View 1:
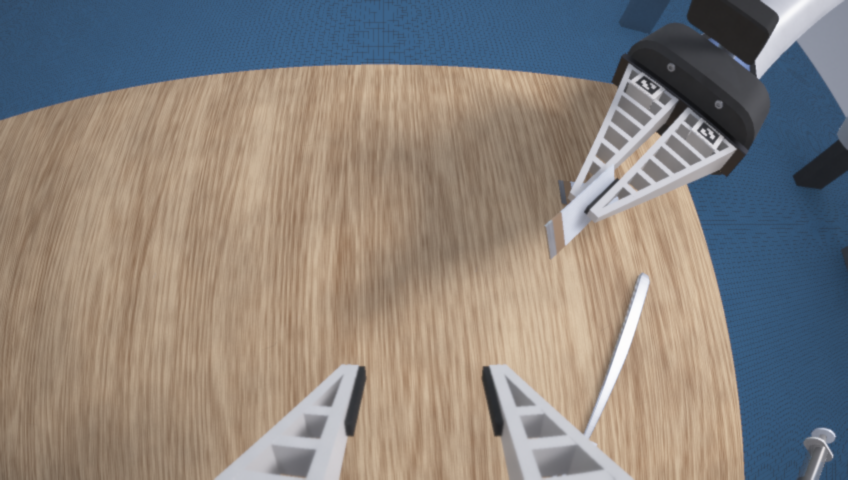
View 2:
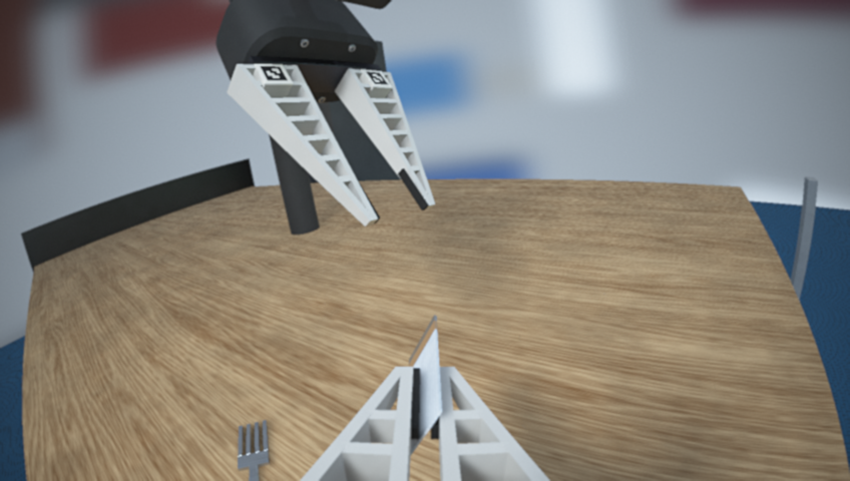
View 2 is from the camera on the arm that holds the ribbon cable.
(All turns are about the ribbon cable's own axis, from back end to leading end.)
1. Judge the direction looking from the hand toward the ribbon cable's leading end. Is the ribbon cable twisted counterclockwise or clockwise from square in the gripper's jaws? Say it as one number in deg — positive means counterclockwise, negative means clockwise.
-26
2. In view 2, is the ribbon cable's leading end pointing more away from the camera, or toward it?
Away
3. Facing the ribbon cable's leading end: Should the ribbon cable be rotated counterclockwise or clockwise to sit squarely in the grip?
Clockwise
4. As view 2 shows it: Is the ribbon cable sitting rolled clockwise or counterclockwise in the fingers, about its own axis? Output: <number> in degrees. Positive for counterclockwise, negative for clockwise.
-26
